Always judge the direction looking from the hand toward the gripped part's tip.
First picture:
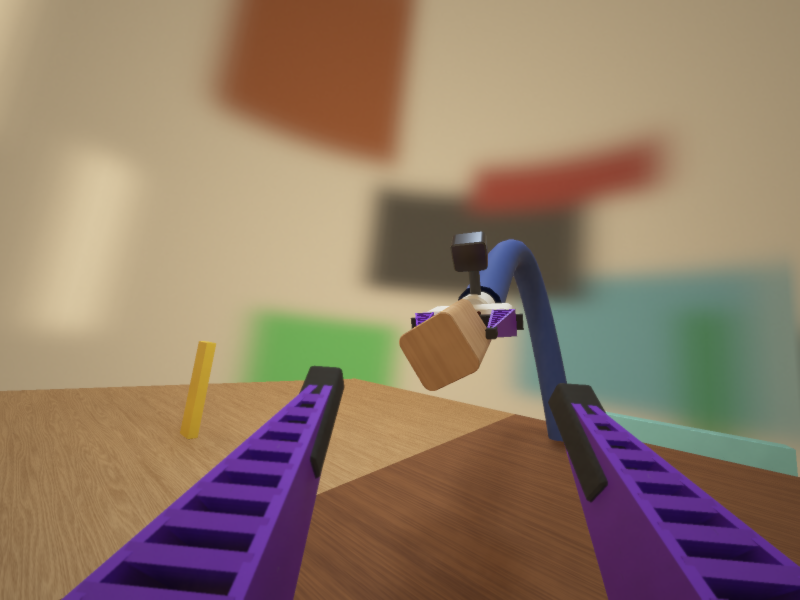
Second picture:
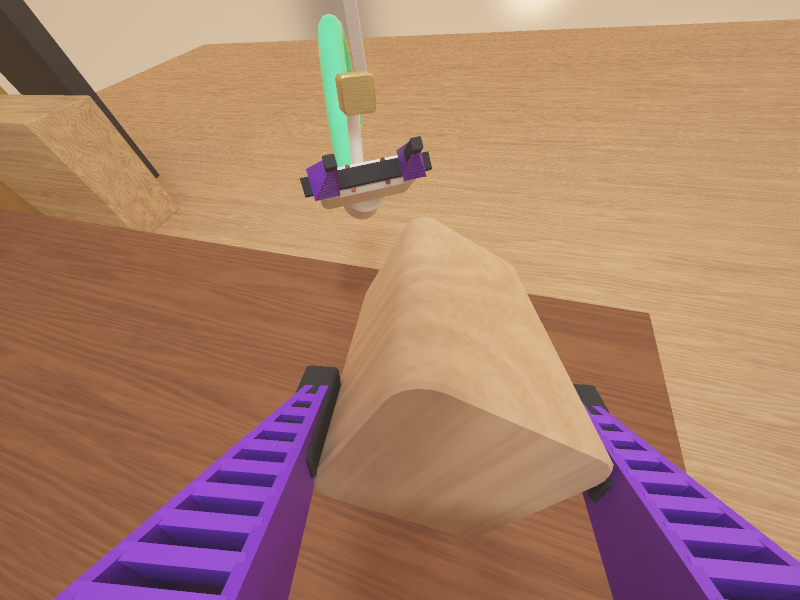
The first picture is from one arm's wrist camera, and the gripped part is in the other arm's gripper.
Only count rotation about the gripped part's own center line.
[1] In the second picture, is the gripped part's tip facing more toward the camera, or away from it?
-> away

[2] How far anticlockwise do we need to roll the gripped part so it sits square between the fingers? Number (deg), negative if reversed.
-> +28
